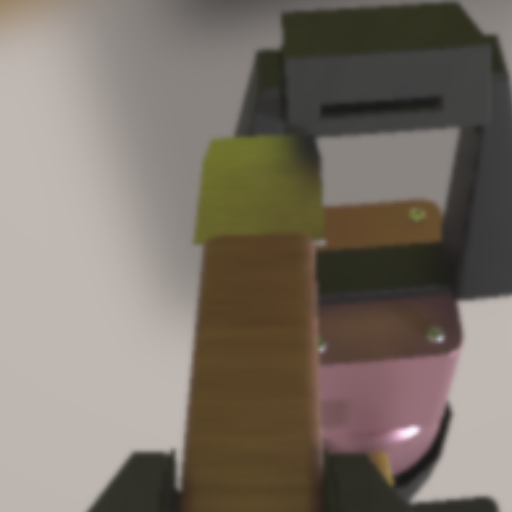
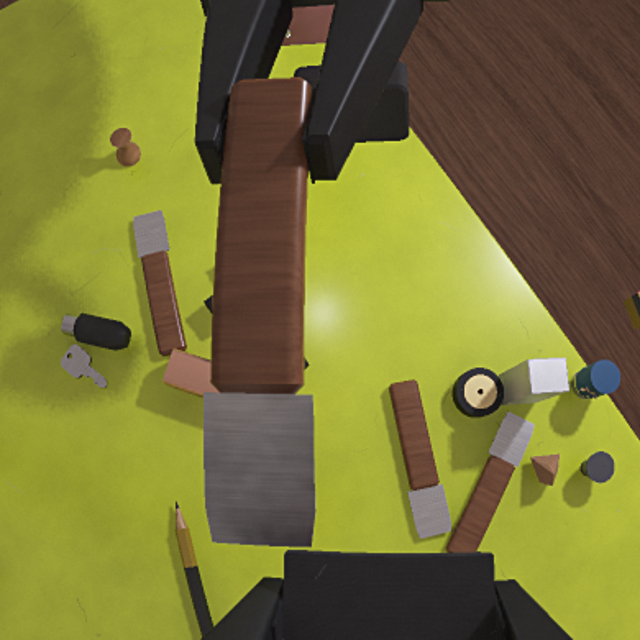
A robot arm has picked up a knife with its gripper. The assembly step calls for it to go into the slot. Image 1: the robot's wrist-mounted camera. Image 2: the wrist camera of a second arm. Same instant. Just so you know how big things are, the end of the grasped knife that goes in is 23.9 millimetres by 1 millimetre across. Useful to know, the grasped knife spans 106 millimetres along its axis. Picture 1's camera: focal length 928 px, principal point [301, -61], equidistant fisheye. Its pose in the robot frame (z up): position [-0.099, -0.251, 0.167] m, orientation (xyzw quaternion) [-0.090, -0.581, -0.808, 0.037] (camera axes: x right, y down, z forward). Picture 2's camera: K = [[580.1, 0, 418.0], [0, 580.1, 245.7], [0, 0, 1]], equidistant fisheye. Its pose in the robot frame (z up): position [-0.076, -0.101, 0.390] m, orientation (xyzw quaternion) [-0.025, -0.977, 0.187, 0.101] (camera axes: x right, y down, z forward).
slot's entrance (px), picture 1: [381, 107]
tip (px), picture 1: [262, 137]
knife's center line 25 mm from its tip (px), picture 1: [260, 216]
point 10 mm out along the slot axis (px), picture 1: [386, 125]
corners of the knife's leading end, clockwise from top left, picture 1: [213, 138], [312, 134], [312, 136], [213, 140]
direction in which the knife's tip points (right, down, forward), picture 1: [-0.01, -0.42, 0.91]
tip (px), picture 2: [261, 545]
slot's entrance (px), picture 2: [380, 553]
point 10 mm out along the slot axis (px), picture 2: [380, 509]
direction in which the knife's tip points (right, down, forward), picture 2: [0.03, 0.96, -0.26]
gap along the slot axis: 1 mm
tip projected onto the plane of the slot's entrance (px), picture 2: [261, 547]
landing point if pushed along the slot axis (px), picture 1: [262, 136]

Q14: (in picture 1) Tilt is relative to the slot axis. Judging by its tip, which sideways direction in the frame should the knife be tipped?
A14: Left

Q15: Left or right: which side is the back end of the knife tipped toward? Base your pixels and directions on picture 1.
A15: Left

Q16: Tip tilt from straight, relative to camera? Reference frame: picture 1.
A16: 14° toward the camera.

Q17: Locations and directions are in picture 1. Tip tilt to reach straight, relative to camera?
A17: 14° away from the camera.

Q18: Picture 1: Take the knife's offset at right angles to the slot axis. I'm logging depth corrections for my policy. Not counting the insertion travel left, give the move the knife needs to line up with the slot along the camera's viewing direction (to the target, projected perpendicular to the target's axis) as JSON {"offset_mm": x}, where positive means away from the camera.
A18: {"offset_mm": -2}

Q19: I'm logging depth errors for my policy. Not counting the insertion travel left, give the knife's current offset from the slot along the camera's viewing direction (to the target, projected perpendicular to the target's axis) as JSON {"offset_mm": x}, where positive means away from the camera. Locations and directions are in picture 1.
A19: {"offset_mm": 2}

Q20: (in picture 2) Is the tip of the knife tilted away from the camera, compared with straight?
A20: Yes

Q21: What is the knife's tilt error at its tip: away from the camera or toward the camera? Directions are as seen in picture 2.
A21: The tip is off by 14° away from the camera.
